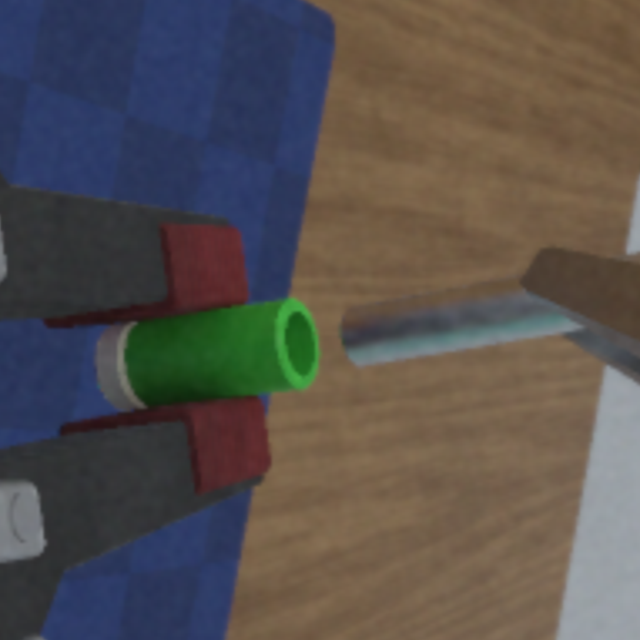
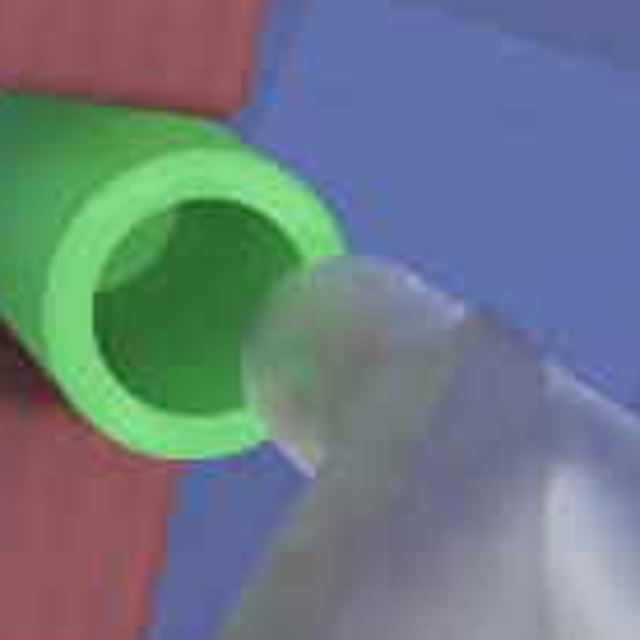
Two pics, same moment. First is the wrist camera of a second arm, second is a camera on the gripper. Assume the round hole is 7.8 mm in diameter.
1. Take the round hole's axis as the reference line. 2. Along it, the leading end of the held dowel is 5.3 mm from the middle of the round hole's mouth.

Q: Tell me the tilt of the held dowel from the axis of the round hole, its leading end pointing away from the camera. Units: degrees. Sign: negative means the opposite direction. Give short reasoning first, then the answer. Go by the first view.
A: Leading end at (353, 337)
20 mm back along its center line: (509, 309)
If it were straight, that would be at (514, 316)
The difference has a component of 3.4 px nearer to the camera
At about 2.85 px/mm, that's 3.4 / 2.85 = 1.2 mm
Its back end leans asin(1.2 / 20) = 3° that way, so its leading end points further from the camera
Answer: 3

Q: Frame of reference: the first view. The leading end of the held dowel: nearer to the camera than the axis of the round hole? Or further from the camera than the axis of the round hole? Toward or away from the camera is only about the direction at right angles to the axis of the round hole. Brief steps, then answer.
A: The first view: leading end at (353, 337), round hole at (300, 343)
The second view: leading end at (343, 358), round hole at (203, 308)
Let g be the gap along the axis, d the offset away from the first view's camera, and s the offset downward in the first view
s ≈ 0.1 mm
In the first view it looks 6.4 mm out along the axis: 0.9 g + 0.44 d = 6.4
In the second view it looks 4.6 mm out along the axis: 0.32 g + 0.79 d + 0.52 s = 4.6
Solving: g = 5.4 mm, d = 3.6 mm
Answer: Further
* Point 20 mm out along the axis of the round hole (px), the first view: (458, 322)
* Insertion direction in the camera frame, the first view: [-0.86, 0.09, 0.50]
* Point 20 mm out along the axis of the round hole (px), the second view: (365, 454)
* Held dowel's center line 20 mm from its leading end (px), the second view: (503, 486)
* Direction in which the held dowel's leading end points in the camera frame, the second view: [-0.30, -0.11, 0.95]
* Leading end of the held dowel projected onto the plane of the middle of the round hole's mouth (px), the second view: (302, 323)
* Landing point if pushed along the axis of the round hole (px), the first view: (313, 342)
